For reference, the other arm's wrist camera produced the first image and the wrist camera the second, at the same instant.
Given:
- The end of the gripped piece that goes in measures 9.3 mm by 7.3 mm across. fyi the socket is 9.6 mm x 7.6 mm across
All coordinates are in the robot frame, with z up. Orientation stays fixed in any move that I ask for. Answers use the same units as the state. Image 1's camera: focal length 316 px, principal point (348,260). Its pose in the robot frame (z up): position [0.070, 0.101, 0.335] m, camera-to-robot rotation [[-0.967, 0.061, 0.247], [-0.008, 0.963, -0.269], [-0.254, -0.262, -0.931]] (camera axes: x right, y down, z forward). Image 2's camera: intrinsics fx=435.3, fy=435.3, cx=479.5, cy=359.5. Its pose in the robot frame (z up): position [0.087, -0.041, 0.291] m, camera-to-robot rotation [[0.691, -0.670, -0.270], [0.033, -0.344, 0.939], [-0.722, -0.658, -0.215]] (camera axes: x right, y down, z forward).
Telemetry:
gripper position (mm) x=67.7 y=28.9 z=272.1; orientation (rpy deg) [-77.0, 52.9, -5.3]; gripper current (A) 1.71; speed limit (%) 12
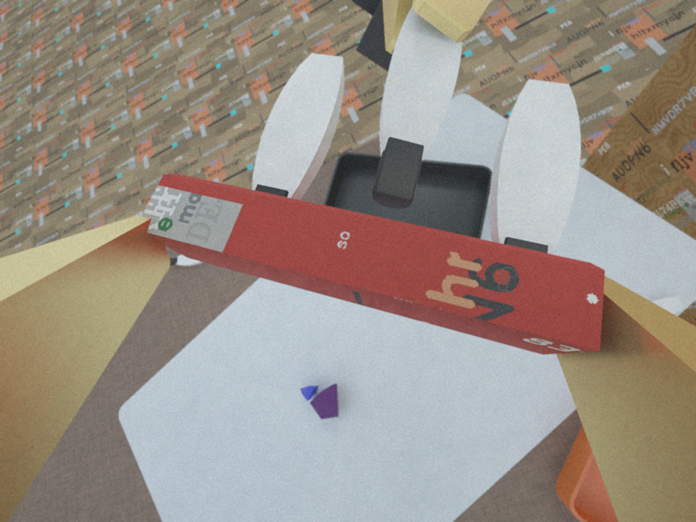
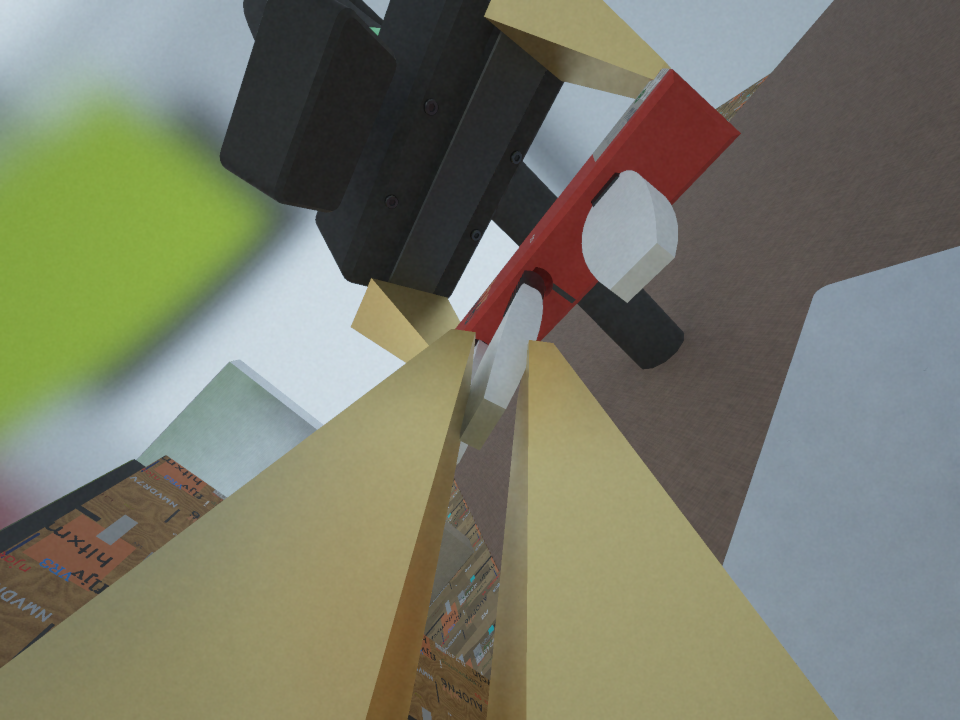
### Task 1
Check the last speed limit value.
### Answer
12%
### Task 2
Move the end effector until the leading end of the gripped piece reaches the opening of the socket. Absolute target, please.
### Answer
x=69.3 y=34.9 z=270.2
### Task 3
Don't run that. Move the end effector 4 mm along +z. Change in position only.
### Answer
x=0.0 y=0.0 z=4.0
